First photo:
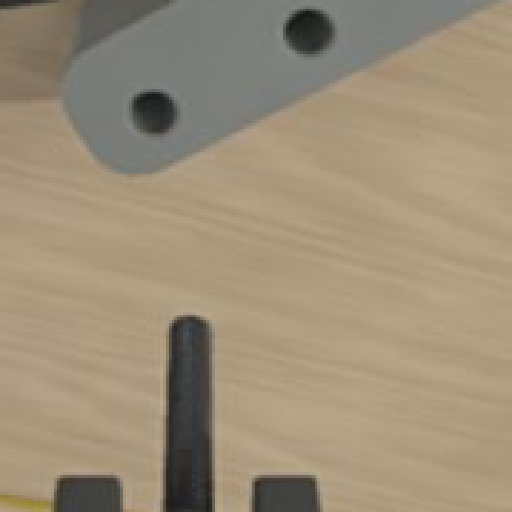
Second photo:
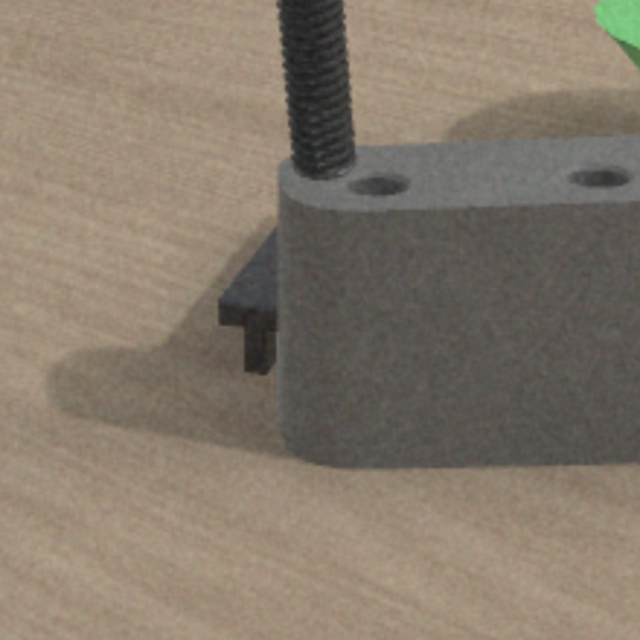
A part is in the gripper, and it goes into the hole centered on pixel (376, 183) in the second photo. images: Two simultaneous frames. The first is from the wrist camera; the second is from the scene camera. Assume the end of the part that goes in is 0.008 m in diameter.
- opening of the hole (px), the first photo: x=152, y=114
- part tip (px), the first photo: x=189, y=330
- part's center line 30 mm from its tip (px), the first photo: x=188, y=459
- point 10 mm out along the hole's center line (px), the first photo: x=151, y=137
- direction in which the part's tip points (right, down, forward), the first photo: [0.02, -0.68, 0.73]
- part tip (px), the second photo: x=324, y=166
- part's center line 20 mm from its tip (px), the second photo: x=311, y=20
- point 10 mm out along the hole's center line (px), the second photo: x=377, y=116
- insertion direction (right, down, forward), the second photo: [0.08, 0.93, 0.36]
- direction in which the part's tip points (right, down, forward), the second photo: [0.19, 0.87, 0.46]
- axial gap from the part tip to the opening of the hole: 15 mm
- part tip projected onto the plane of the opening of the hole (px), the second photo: x=323, y=278
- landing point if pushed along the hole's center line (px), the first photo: x=188, y=286

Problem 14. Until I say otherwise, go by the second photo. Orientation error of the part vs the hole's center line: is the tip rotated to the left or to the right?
right

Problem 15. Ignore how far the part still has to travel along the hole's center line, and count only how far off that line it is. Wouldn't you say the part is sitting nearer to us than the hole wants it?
Yes

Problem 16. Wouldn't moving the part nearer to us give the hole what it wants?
No

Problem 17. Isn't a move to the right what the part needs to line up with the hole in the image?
Yes

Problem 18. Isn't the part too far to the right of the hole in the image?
No

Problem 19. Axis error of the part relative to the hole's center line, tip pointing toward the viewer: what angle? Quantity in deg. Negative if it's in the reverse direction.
-8.3

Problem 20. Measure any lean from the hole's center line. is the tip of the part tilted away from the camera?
yes

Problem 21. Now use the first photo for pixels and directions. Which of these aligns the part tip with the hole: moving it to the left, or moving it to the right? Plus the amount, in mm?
left, 6 mm

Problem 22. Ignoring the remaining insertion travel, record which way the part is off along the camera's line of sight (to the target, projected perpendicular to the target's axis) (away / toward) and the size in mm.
Away, 34 mm

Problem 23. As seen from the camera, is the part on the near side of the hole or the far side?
far
